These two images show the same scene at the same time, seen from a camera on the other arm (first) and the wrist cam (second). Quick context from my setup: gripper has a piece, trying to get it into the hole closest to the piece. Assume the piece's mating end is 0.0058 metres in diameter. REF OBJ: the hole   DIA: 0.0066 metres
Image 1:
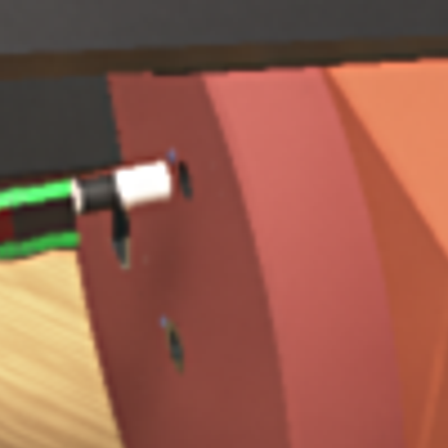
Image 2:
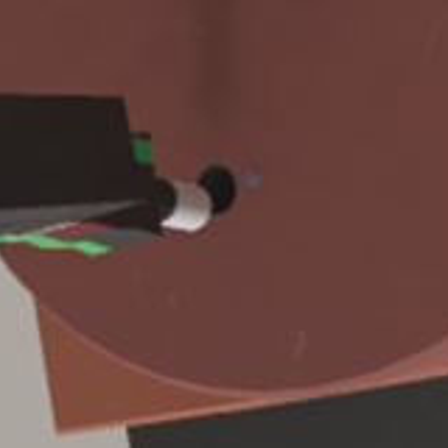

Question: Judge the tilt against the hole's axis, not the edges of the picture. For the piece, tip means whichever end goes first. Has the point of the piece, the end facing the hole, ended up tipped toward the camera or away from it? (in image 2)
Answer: Away from it
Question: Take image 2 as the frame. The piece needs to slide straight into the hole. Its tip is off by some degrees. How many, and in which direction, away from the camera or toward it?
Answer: 5 degrees, away from the camera.
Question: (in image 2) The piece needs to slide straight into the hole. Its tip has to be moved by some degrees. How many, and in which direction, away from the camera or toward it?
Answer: 5 degrees, toward the camera.
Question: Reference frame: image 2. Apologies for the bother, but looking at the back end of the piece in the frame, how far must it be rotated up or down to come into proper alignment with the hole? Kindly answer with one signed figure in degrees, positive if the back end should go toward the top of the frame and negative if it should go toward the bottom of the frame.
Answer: -7°
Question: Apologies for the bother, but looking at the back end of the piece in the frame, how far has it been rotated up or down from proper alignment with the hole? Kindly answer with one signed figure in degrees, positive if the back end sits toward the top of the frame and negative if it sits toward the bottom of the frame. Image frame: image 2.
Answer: +7°
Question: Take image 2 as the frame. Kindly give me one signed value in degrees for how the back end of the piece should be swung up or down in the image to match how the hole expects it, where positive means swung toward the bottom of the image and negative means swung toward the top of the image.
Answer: +7°
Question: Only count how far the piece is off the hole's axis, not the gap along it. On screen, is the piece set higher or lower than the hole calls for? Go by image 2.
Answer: lower
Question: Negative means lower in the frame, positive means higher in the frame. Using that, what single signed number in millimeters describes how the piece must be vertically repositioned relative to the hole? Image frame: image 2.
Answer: +2.4 mm
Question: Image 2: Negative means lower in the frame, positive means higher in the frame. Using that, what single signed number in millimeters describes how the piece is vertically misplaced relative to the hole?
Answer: -2.4 mm
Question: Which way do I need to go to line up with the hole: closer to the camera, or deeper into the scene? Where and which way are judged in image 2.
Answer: Closer to the camera.
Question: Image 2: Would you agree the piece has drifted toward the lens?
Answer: No
